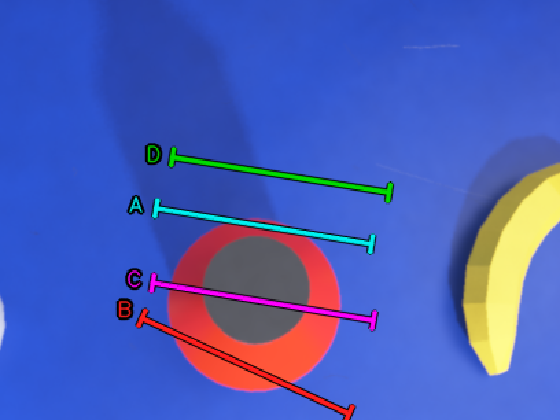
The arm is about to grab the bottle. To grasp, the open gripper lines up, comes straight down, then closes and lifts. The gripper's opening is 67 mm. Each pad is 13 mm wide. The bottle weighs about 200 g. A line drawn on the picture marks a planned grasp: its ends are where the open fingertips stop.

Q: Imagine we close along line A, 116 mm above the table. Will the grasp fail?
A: Yes.
